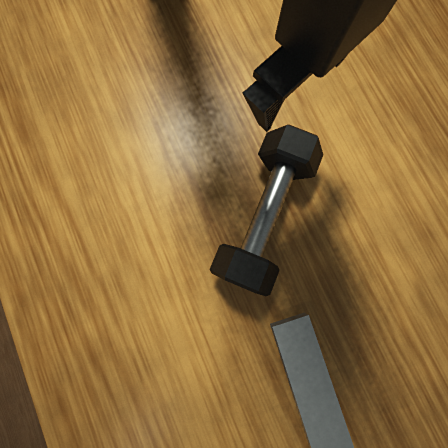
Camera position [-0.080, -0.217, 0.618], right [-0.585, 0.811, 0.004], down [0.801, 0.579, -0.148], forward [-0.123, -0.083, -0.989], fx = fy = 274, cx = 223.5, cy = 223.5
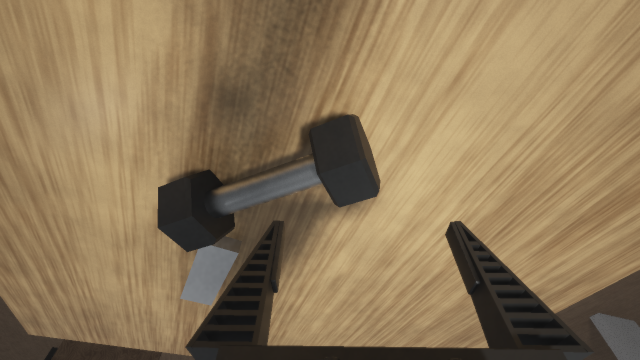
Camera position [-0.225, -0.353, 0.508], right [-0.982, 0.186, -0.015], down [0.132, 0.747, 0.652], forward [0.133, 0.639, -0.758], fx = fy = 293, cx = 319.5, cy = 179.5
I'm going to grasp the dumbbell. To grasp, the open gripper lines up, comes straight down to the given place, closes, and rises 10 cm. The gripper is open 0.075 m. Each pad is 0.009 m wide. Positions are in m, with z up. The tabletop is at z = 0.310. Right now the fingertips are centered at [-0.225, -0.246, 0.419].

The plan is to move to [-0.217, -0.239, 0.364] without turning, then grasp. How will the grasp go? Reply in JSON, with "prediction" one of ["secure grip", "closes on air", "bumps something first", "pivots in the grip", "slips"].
{"prediction": "slips"}

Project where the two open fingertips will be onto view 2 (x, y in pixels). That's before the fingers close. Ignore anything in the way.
[285, 168] and [405, 168]

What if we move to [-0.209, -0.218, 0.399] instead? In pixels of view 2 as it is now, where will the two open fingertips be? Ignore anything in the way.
[275, 235] and [403, 236]

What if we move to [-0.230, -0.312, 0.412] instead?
[249, 84] and [474, 83]

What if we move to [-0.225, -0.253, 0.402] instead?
[284, 193] and [438, 193]

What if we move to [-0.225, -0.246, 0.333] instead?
[298, 130] and [408, 130]
